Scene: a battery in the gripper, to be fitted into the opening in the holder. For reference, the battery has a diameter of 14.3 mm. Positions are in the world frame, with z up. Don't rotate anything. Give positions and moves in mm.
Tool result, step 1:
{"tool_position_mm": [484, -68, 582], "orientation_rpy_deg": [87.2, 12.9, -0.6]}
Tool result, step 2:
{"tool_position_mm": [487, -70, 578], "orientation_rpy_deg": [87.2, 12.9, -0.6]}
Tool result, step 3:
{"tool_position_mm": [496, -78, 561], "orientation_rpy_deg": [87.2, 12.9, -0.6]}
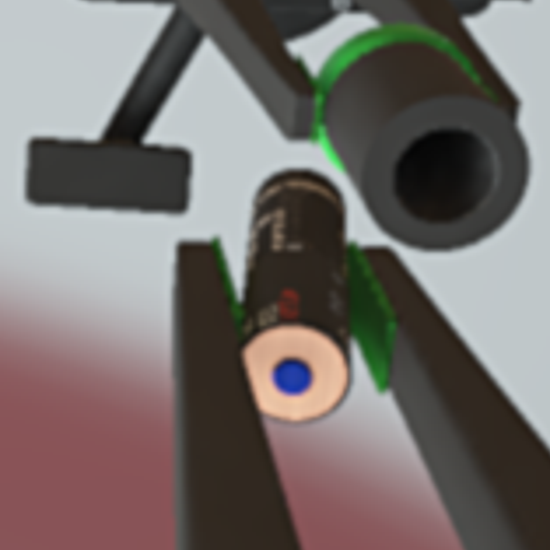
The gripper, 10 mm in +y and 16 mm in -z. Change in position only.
[0, 10, -16]

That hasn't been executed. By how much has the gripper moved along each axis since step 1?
[12, -10, -21]
